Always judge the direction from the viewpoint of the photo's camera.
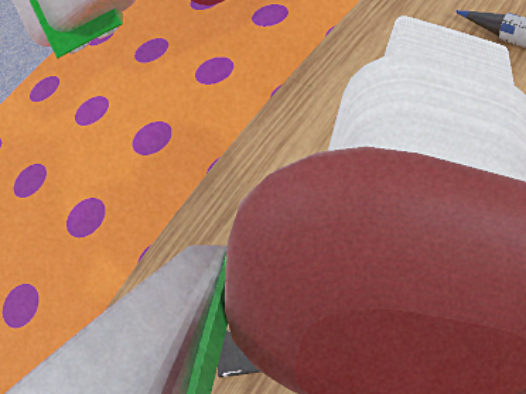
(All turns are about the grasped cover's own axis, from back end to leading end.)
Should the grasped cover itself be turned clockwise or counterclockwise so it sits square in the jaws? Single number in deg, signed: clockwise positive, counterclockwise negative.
-17
